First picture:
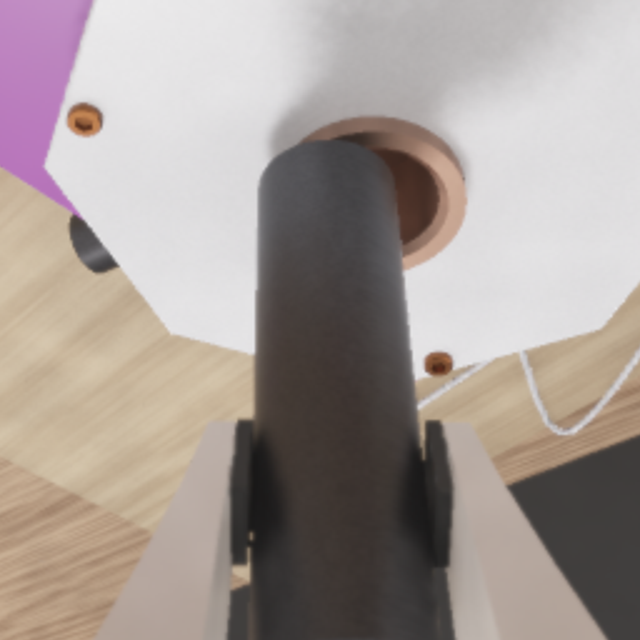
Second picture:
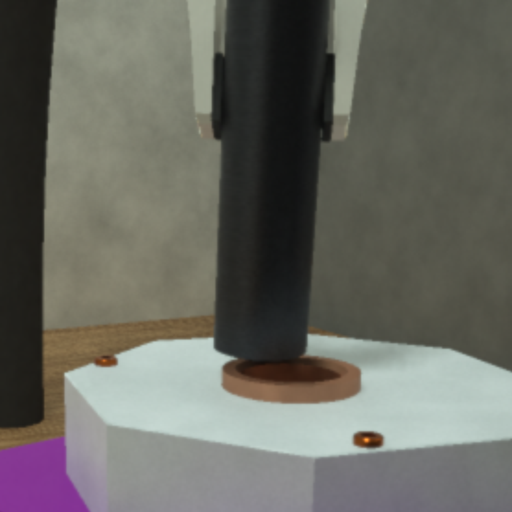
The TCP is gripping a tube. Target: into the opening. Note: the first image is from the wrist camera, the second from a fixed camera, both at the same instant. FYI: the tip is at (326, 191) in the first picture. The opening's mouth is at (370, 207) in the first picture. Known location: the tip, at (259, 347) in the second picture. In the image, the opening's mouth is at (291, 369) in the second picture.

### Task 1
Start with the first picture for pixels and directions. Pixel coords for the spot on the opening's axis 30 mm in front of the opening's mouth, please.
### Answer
(377, 337)
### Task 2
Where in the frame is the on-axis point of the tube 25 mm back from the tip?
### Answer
(331, 306)
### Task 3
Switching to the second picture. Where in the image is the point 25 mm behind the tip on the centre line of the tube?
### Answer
(265, 245)
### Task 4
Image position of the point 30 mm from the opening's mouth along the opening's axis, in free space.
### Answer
(295, 242)
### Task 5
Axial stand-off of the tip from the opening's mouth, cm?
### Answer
0.35 cm
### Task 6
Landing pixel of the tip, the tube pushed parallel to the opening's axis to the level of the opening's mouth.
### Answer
(259, 361)
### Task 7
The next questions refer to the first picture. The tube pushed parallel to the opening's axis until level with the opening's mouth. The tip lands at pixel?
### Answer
(326, 178)
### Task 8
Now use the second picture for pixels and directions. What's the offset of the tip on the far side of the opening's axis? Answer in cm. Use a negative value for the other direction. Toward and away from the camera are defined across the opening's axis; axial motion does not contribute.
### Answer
0.67
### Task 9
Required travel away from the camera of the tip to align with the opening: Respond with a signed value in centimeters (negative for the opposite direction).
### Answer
-0.67
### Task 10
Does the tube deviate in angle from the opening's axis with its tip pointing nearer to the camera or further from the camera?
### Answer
further
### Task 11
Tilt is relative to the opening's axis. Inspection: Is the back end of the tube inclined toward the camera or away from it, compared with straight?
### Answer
The back end is inclined 3° toward the camera.
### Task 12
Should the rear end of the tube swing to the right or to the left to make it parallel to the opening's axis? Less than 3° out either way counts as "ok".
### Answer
ok
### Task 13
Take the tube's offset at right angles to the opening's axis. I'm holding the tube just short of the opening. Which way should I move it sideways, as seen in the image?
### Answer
Right.
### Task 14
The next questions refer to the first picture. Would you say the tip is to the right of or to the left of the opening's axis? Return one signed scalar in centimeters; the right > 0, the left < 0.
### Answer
-0.74
